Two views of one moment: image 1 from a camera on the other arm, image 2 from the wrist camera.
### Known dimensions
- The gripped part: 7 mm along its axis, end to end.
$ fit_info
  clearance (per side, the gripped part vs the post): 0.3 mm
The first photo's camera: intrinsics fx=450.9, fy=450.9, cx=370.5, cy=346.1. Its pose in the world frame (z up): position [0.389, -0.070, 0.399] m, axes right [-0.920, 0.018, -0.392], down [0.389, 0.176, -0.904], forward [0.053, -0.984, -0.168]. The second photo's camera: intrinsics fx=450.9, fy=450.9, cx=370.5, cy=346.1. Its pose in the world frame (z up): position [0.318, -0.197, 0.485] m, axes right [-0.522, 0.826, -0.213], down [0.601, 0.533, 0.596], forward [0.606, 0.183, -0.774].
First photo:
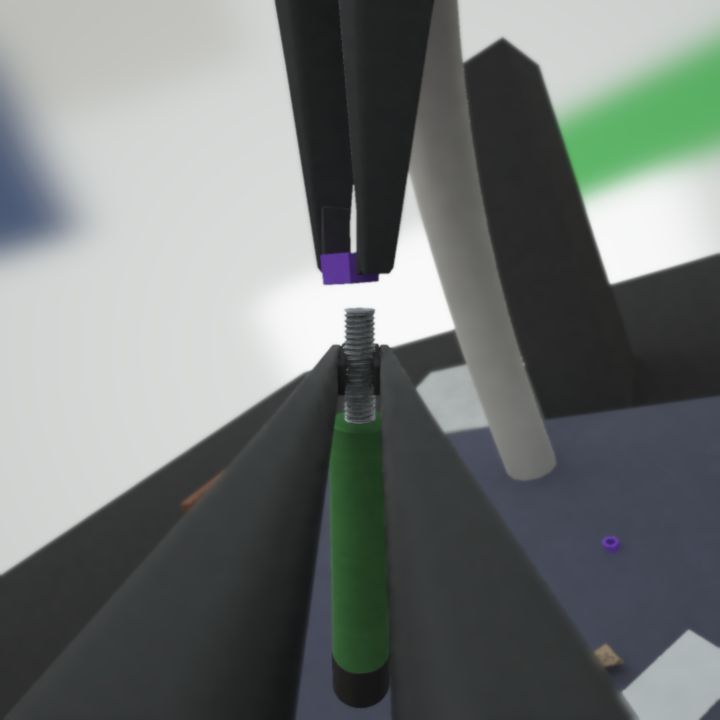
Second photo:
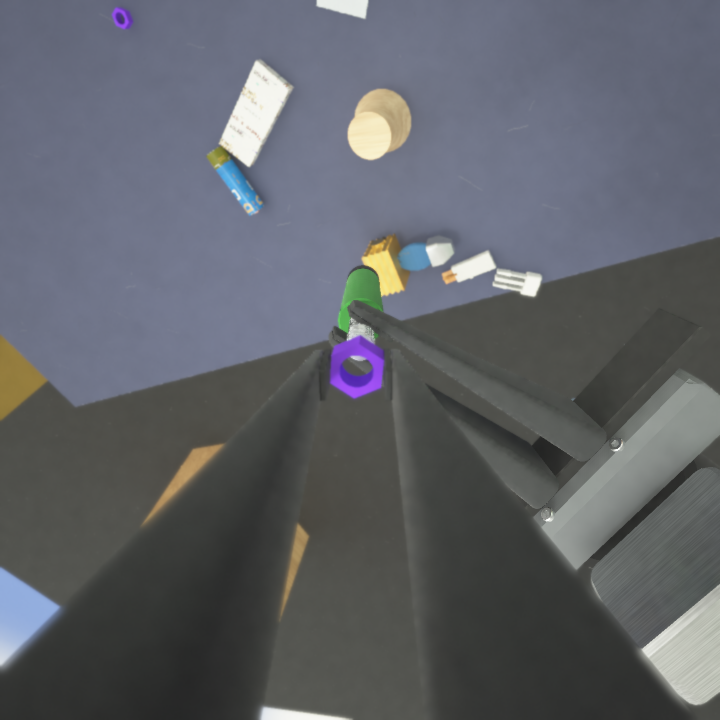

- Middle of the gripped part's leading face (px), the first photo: (351, 283)
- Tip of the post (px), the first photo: (359, 308)
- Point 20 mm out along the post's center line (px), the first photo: (359, 221)
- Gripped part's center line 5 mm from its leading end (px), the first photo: (350, 261)
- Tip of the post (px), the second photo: (360, 347)
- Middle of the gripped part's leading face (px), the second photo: (358, 361)
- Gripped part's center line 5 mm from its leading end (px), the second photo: (356, 368)
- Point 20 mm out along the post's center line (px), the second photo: (359, 374)
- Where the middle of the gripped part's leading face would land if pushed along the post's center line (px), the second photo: (358, 353)
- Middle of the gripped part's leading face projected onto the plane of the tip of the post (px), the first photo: (352, 308)
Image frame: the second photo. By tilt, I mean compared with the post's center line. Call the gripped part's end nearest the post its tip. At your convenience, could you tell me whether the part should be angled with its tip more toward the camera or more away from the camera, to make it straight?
Away
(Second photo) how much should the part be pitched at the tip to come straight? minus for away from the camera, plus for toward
-3°
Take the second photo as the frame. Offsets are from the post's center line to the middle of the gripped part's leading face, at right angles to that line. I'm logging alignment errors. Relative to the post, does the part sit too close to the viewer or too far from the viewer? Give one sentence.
It sits too far from the viewer.
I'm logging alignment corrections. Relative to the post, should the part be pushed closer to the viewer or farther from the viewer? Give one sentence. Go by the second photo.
It should be pushed closer to the viewer.
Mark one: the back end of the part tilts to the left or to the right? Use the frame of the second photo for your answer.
left
